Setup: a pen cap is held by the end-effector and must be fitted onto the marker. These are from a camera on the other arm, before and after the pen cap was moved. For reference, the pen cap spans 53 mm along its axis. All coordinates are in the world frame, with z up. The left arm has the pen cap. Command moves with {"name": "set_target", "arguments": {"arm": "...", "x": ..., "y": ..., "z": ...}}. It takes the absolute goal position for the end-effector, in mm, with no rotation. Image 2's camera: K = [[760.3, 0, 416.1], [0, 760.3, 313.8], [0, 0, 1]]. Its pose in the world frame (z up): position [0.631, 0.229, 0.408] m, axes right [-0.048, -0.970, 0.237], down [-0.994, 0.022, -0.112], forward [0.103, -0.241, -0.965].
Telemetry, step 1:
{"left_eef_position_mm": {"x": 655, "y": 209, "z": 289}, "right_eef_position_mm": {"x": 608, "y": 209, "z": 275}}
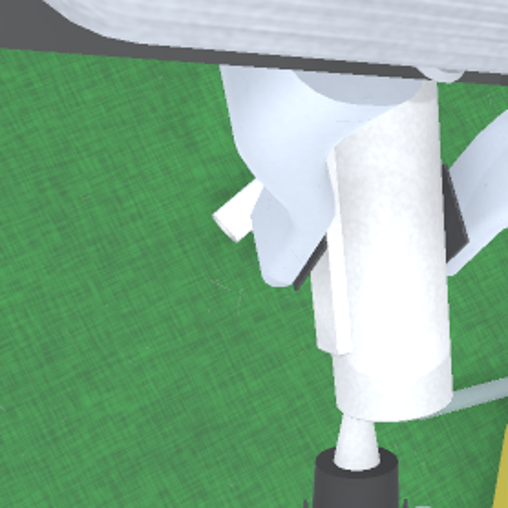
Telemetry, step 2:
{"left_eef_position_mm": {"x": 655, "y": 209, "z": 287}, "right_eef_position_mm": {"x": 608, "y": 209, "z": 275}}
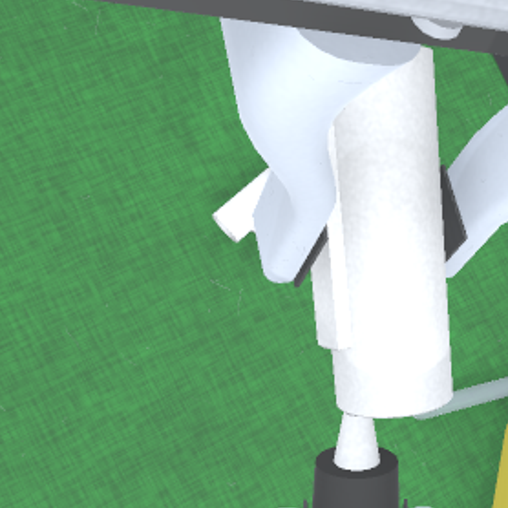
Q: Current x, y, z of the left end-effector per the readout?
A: {"x": 655, "y": 209, "z": 287}
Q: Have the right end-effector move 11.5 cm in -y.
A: {"name": "set_target", "arguments": {"arm": "right", "x": 608, "y": 94, "z": 275}}
